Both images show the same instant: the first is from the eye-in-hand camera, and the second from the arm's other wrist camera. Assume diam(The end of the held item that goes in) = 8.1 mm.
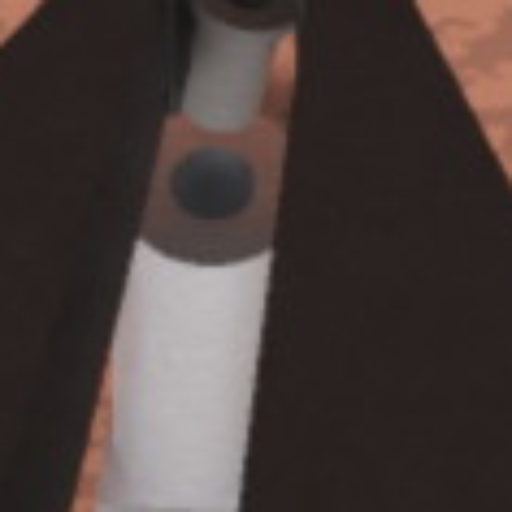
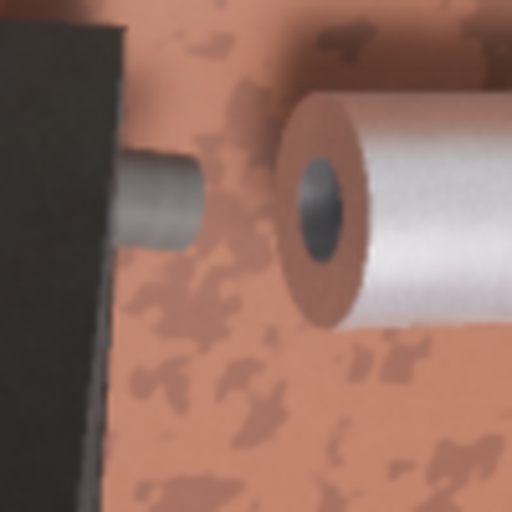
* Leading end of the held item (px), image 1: (219, 97)
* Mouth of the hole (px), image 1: (213, 182)
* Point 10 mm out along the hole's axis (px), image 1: (217, 122)
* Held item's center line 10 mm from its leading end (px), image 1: (237, 34)
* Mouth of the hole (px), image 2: (319, 209)
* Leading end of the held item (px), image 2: (183, 202)
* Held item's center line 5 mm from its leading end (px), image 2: (128, 197)
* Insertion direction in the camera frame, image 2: [0.93, 0.06, 0.37]
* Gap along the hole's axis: 11.6 mm
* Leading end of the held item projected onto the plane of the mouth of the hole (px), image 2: (311, 200)
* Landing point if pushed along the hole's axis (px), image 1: (214, 168)
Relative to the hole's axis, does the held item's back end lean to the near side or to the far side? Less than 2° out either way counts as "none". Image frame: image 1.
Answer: none
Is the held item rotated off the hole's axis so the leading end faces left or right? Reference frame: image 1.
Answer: Left
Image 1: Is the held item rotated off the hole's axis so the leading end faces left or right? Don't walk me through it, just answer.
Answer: Left
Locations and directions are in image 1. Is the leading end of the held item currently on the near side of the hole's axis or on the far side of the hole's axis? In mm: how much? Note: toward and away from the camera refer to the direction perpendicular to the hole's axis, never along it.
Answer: Far side, 1.7 mm
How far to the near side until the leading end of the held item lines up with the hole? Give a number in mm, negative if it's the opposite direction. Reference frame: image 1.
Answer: +1.7
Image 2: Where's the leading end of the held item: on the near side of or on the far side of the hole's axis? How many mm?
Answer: Far side, 1.5 mm
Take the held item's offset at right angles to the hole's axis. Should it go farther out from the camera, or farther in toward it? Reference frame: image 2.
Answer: Farther in toward the camera, 1.5 mm.
